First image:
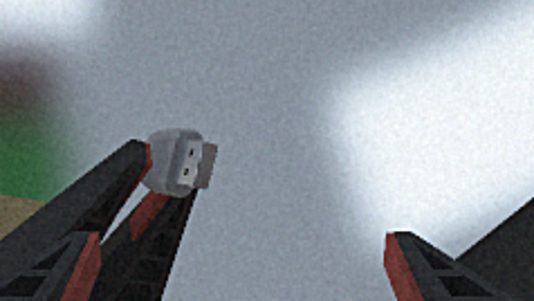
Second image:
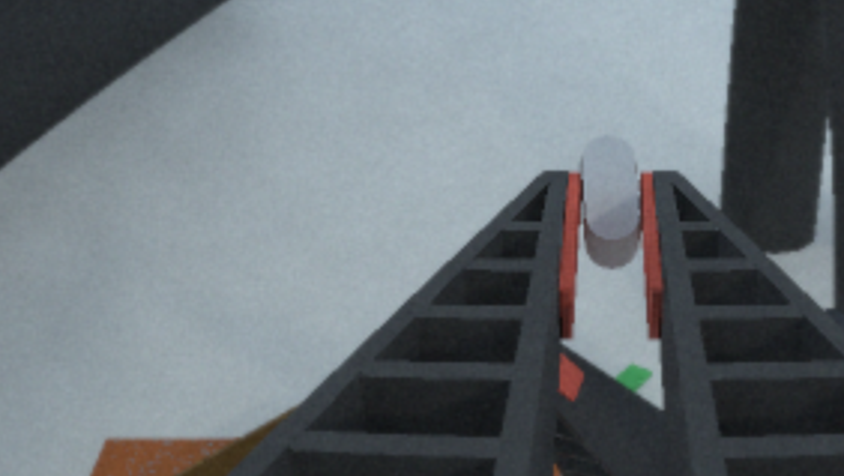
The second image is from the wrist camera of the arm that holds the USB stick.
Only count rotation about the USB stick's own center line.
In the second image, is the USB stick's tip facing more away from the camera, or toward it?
Away
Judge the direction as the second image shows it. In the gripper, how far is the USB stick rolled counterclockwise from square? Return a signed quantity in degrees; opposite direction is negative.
4
